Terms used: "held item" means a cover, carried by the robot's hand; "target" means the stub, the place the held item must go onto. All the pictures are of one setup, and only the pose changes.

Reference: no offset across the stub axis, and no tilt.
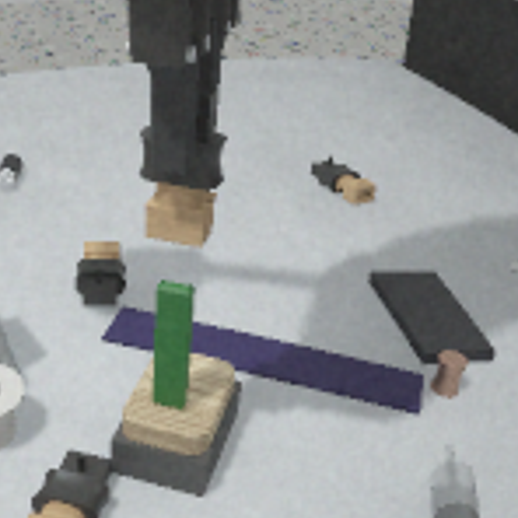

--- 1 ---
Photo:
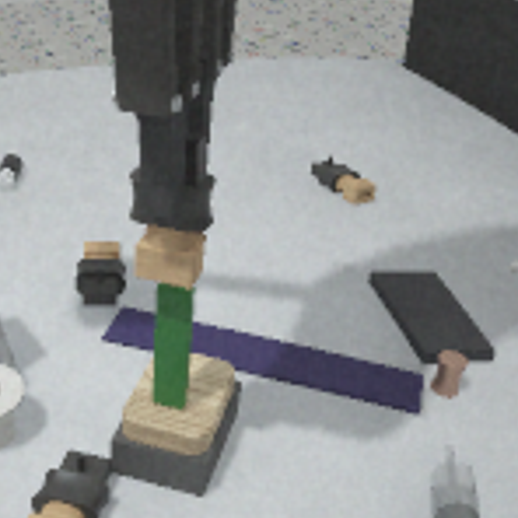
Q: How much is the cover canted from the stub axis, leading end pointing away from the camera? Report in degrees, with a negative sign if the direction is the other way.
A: 0

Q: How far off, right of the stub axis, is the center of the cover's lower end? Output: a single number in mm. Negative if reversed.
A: -2.5

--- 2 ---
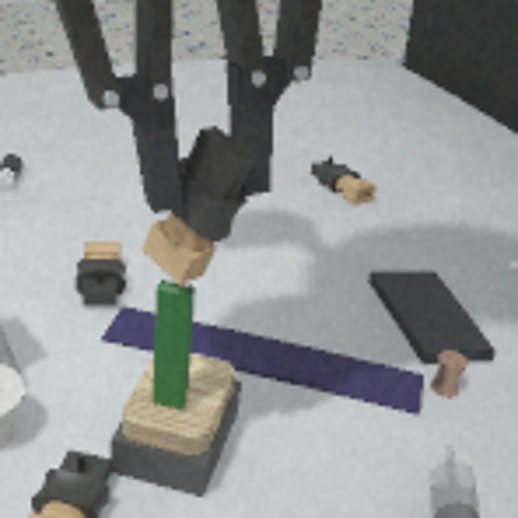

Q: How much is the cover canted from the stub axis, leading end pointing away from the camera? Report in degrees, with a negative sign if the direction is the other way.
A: 6

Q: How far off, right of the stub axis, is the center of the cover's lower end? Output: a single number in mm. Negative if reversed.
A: -1.7

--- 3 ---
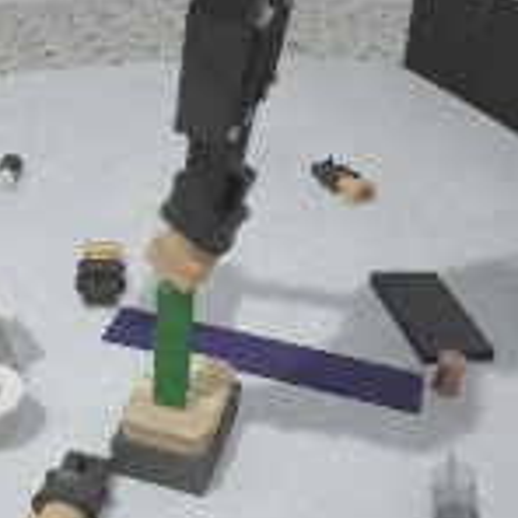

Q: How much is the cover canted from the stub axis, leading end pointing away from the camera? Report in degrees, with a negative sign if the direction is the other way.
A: 14

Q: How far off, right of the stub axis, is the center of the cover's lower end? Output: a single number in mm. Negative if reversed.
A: -0.6

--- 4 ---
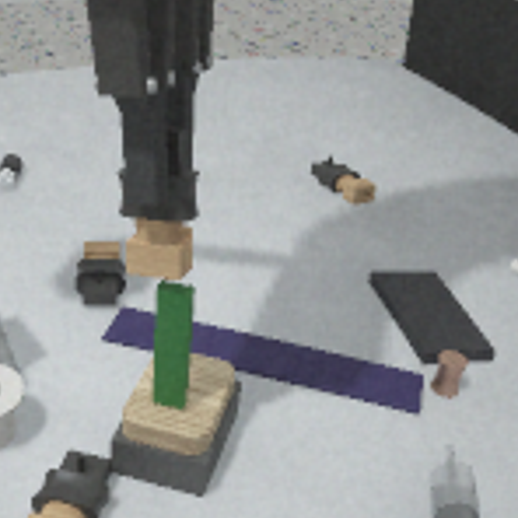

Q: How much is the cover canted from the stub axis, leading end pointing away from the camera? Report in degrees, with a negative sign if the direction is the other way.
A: -8

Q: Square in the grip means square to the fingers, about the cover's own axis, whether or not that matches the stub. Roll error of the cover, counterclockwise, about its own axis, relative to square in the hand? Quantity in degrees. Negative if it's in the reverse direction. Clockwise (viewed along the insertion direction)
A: 0

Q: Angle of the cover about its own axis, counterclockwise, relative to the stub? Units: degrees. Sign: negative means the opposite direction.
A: -2

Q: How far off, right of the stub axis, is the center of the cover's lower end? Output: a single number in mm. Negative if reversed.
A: -5.9

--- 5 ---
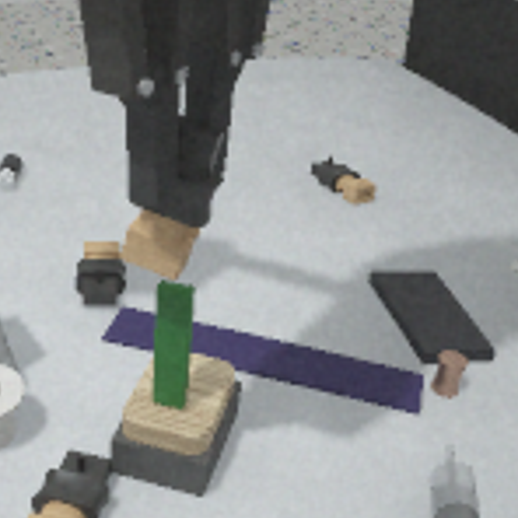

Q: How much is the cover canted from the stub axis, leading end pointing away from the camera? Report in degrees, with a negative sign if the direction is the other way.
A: 3

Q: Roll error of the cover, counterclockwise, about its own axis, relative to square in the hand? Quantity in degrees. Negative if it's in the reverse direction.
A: 17

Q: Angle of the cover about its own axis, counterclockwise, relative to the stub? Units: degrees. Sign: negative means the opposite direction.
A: 0

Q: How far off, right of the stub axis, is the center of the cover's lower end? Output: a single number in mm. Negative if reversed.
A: -7.9

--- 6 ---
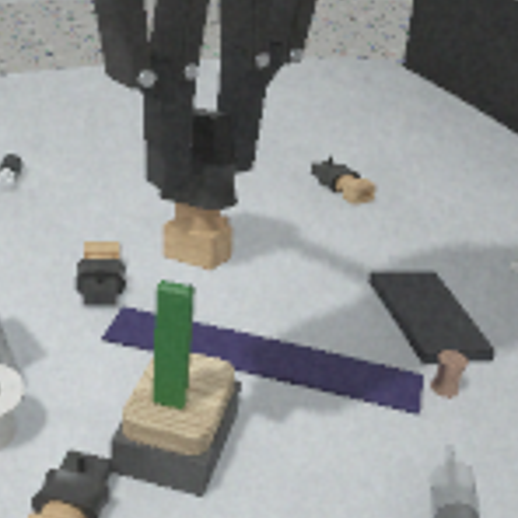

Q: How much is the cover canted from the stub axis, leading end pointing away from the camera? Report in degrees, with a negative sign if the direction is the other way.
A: -7

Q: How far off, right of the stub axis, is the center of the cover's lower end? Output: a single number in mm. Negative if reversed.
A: 6.8

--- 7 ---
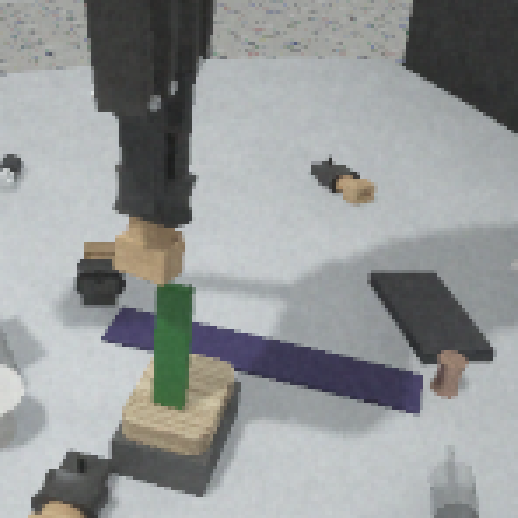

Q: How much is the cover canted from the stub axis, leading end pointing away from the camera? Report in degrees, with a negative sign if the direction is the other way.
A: -5

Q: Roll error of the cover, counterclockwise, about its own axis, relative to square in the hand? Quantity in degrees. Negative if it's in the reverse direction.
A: -14

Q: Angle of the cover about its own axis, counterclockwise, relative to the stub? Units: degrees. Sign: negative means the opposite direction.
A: -14

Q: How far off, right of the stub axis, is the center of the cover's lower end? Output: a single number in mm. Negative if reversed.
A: -9.9
